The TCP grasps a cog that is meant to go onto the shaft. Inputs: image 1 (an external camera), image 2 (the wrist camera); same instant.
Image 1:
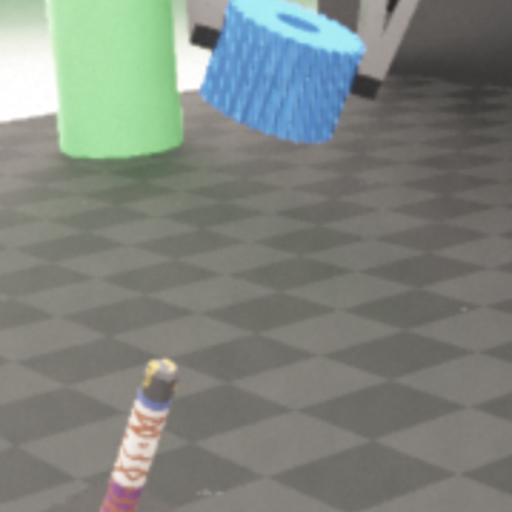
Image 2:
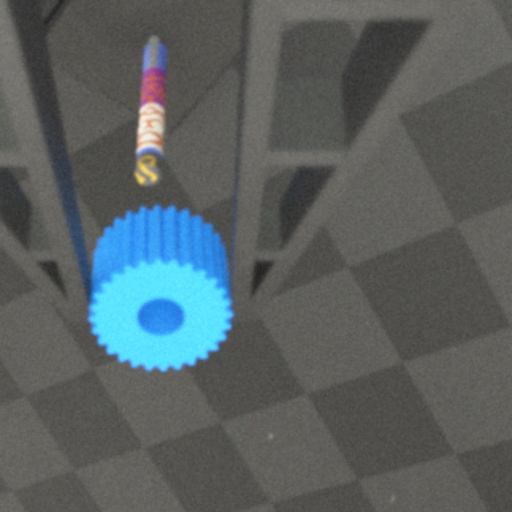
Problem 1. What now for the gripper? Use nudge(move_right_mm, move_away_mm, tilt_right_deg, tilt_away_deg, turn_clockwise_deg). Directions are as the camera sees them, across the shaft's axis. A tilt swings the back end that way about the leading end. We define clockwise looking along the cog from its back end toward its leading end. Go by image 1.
nudge(-3.0, -16.6, -2, -8, 0)
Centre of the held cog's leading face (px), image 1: (266, 111)
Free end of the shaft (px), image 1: (164, 366)
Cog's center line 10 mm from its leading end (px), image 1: (285, 58)
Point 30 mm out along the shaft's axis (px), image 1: (210, 223)
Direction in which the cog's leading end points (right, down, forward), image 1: [-0.36, 0.86, 0.35]
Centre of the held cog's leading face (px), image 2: (160, 260)
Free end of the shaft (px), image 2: (148, 178)
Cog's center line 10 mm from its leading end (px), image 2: (160, 293)
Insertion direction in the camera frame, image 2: [0.03, -0.69, 0.73]
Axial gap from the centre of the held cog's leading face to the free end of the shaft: 45.2 mm
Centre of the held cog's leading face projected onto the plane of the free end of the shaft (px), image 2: (166, 118)
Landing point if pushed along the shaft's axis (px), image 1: (196, 323)

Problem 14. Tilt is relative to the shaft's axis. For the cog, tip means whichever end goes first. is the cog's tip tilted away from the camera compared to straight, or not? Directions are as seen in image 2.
yes

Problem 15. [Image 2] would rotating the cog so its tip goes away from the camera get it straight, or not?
no
